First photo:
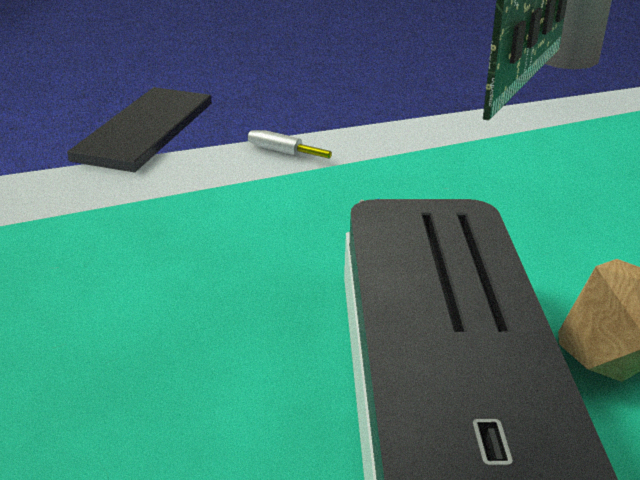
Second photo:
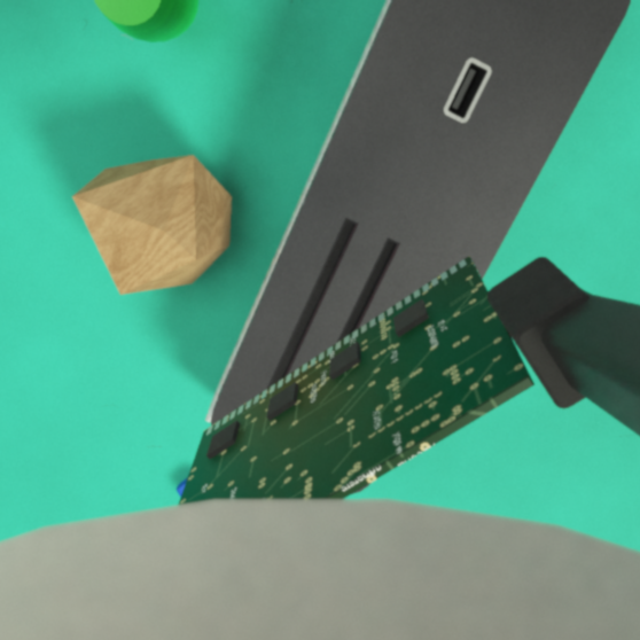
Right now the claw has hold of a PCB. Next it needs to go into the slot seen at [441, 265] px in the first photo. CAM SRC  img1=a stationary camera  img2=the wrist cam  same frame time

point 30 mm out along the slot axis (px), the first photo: (451,180)
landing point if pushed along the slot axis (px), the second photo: (331,271)

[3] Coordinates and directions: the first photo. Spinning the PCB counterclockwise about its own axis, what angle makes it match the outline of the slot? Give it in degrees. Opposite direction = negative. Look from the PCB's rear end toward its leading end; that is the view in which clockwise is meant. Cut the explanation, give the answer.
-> 29.9
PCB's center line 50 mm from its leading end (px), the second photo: (325,474)
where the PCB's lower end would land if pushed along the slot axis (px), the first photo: (490,300)

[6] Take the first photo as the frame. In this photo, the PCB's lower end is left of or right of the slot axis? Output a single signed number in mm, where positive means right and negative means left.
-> 15.8

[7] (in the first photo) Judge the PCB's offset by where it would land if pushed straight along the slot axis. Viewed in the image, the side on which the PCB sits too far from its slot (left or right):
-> Right
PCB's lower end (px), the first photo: (525,80)

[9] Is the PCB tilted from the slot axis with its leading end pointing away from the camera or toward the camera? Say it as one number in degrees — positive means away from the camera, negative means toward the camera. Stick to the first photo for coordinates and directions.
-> -2.7

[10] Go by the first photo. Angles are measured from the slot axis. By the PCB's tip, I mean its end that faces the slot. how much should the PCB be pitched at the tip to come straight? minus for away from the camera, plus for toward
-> -2.7°
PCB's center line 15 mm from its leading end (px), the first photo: (534,19)
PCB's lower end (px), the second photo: (331,350)
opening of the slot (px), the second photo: (341,348)
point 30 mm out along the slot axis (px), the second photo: (342,385)
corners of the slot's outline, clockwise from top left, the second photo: (388,241), (397,245), (298,444), (290,441)

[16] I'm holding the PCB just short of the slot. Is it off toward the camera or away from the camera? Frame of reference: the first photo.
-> It's off toward the camera.

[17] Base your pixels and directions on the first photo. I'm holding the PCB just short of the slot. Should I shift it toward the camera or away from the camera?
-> I should shift it away from the camera.
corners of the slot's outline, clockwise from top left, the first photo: (422,213), (430,213), (464,330), (455,330)

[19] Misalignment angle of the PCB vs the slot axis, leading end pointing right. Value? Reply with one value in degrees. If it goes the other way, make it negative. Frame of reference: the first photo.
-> 0.9
